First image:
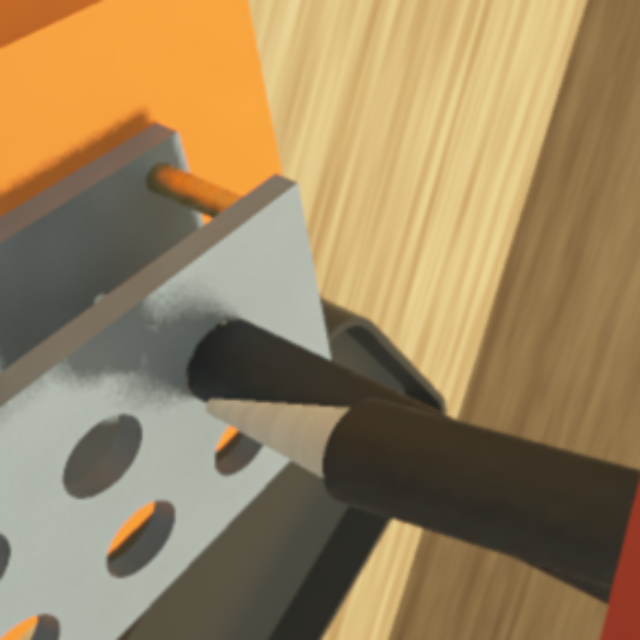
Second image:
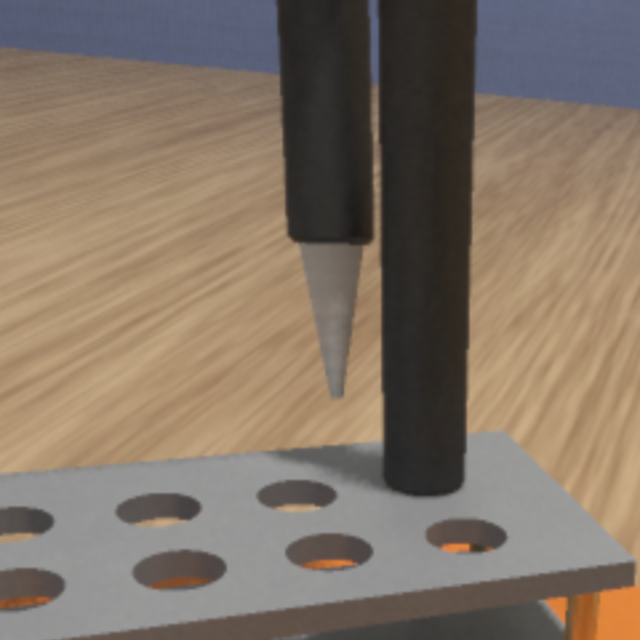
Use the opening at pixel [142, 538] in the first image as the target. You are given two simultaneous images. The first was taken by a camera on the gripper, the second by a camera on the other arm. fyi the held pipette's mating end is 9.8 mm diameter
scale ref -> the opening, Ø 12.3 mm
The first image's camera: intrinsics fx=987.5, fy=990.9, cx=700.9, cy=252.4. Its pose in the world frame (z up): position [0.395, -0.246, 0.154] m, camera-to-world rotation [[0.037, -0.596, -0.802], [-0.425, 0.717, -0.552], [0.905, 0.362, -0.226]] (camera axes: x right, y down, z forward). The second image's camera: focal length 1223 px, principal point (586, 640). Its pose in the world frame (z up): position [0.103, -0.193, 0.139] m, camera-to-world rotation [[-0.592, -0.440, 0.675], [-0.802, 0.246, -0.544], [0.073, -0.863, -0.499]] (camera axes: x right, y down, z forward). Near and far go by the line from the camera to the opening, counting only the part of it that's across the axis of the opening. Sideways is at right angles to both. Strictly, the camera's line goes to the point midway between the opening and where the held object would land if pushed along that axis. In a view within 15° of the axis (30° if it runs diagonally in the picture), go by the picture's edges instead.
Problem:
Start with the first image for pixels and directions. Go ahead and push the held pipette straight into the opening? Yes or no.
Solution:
No. Swing the held pipette's tail end 7° toward the bottom of the picture and 10° to the far side, pivoting on its tip. Shift the held pipette 19.2 mm toward the bottom of the picture and 23.9 mm to the far side. Then slide it straight in.
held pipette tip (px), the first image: (211, 406)
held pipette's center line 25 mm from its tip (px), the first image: (364, 451)
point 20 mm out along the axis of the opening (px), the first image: (249, 597)
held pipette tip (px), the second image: (336, 397)
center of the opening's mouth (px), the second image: (329, 551)
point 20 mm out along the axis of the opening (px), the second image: (324, 418)
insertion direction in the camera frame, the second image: [-0.07, 0.86, 0.50]
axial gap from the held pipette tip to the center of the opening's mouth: 12.2 mm
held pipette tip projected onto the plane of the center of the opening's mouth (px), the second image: (338, 469)
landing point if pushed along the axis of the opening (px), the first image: (140, 370)
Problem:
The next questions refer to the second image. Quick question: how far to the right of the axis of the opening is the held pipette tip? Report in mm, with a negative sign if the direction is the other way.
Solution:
1.8
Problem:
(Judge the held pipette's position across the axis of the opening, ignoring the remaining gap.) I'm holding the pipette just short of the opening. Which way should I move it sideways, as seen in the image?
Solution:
Left.
